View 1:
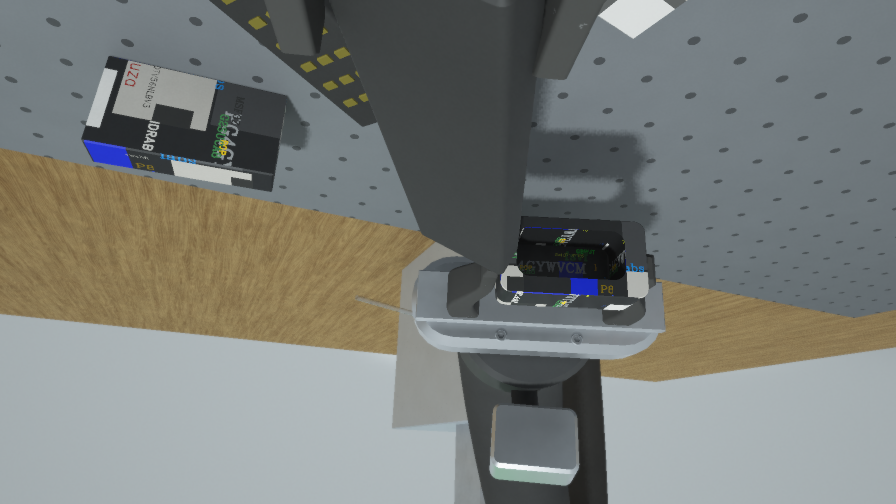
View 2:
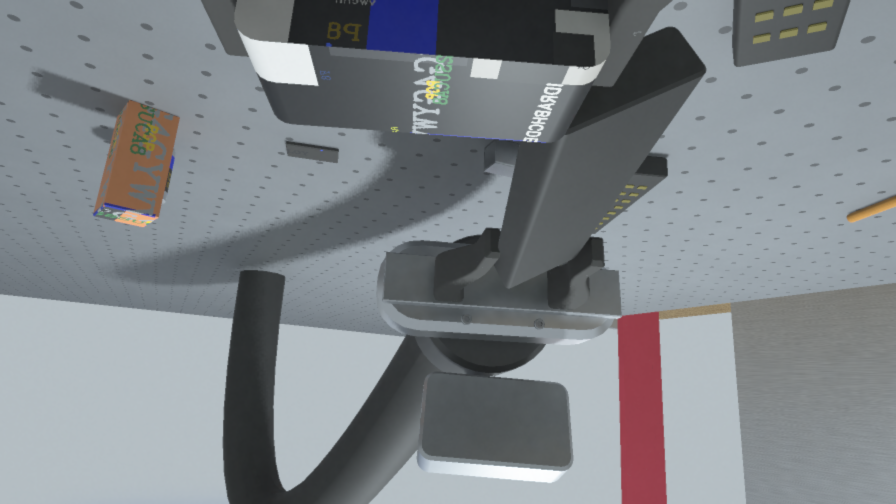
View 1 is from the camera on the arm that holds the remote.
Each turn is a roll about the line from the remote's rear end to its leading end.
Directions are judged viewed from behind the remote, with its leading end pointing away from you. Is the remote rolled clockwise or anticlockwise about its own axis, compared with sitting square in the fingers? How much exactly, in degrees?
Clockwise, 27 degrees
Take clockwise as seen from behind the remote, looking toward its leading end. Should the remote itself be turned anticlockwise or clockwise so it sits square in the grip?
Anticlockwise
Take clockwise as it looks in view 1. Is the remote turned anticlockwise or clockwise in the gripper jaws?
Clockwise
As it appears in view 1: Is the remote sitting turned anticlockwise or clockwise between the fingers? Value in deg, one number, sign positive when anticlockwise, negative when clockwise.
-27
